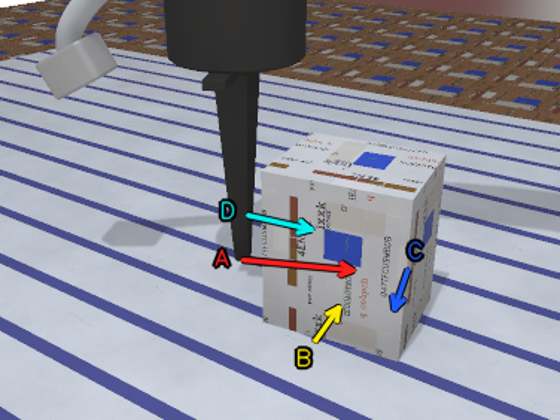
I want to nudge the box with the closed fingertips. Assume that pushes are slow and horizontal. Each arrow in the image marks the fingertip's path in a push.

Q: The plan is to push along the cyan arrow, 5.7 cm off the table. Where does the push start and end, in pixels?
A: From (248, 215) to (310, 229)

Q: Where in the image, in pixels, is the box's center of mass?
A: (352, 240)

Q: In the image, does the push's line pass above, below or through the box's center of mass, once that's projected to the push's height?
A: Below it

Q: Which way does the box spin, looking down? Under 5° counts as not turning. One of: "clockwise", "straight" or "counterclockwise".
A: counterclockwise
